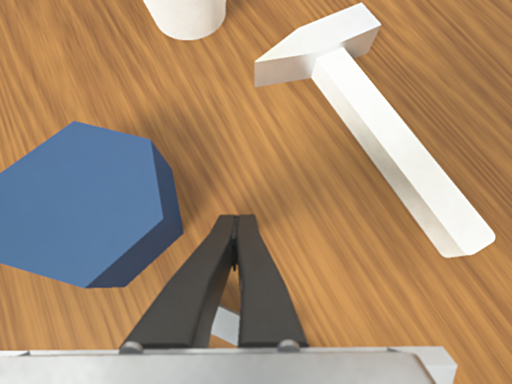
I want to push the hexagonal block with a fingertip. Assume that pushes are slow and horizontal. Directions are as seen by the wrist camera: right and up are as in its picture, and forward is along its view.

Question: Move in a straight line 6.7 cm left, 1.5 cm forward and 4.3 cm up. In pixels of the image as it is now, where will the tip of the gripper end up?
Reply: (131, 156)

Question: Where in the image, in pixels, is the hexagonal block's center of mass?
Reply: (100, 206)

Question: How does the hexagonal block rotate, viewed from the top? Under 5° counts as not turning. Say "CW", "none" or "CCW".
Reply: CCW

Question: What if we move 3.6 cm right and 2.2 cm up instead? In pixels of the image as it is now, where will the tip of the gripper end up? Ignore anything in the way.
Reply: (300, 190)

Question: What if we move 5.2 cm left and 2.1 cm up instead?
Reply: (147, 191)
